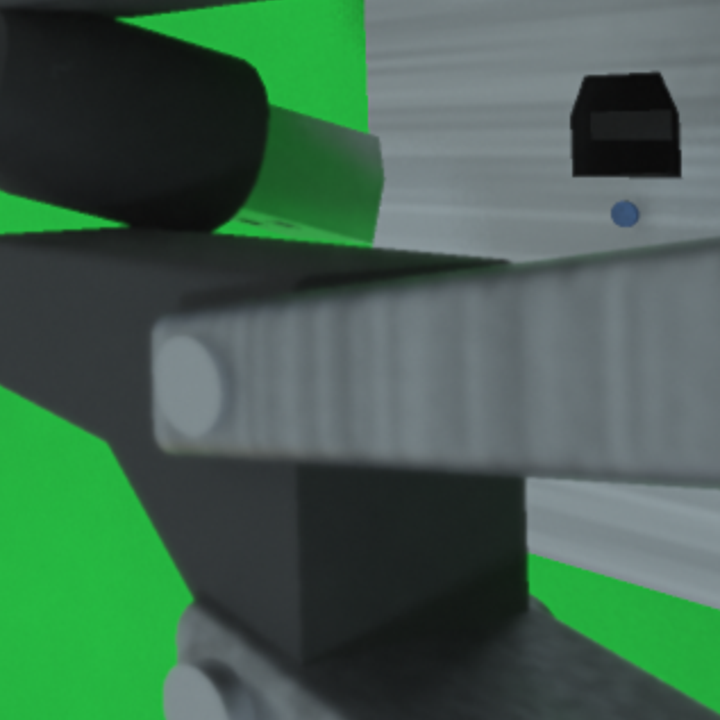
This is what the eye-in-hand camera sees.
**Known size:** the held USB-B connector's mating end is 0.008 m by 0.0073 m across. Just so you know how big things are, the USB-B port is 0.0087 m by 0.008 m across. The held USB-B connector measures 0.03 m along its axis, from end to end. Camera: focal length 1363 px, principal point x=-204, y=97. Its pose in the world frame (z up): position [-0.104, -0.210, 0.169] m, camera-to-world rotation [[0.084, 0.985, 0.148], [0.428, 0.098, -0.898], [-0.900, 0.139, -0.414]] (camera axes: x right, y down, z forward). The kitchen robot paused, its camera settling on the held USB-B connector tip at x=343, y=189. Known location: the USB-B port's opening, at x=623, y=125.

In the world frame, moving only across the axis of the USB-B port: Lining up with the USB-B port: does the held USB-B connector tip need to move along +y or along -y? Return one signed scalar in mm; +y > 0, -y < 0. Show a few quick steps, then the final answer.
Move toward the bottom of the picture ≈ -3.9 mm, along [0.98, 0.17, 0.13]
Move to the far side ≈ -1.2 mm, along [0.17, -0.99, 0.00]
y: -3.9 × 0.17 + -1.2 × -0.99 = 0.5 mm
Answer: 0.5

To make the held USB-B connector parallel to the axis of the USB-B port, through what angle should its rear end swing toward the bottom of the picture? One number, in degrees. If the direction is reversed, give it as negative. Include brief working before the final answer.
Tip at x=343, y=189
20 mm back along its center line: x=96, y=118
If it were straight, that would be at x=107, y=201
The difference has a component of 83.2 px toward the top of the picture
At about 15.66 px/mm, that's 83.2 / 15.66 = 5.3 mm
Its rear end leans asin(5.3 / 20) = 15° that way, so its tip points toward the bottom of the picture
Answer: 15

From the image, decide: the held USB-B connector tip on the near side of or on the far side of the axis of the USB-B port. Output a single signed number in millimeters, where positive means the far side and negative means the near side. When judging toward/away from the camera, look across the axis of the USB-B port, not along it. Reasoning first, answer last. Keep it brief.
Tip at x=343, y=189, USB-B port at x=623, y=125
Gap along the axis ≈ 28.0 mm
Pushed straight in, it lands at x=612, y=176
Its miss has a component of 14.8 px to the far side
Scale that way ≈ 12.41 px/mm
Offset = 14.8 / 12.41 = 1.2 mm
Answer: 1.2

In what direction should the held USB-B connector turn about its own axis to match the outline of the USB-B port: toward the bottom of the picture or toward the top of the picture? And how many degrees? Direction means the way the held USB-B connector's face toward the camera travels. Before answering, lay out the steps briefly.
Across its tip, its midline runs from x=334, y=241 to x=353, y=138
Matched to the USB-B port, that would run from x=334, y=241 to x=352, y=138
So it's rolled about 0°
Answer: 0°

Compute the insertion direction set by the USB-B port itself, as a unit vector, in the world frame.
[0.13, 0.02, -0.99]

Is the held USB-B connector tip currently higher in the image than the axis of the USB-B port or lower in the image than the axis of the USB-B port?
Lower

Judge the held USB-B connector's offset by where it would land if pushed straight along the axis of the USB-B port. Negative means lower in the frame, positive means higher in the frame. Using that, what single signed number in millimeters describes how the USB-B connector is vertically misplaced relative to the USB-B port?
-3.9 mm

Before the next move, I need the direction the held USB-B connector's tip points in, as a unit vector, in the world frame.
[0.37, 0.15, -0.92]

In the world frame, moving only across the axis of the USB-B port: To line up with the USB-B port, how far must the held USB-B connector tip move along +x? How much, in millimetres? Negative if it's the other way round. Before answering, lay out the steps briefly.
Move toward the bottom of the picture ≈ -3.9 mm, along [0.98, 0.17, 0.13]
Move to the far side ≈ -1.2 mm, along [0.17, -0.99, 0.00]
x: -3.9 × 0.98 + -1.2 × 0.17 = -4.0 mm
Answer: -4.0

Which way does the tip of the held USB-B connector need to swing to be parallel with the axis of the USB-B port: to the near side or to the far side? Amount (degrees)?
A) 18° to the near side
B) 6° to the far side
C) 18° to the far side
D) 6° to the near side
B

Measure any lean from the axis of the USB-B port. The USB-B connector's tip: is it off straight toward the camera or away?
Toward, by 6°.
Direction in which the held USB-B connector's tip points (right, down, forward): [0.92, 0.25, 0.30]
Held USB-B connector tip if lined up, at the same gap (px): x=353, y=132
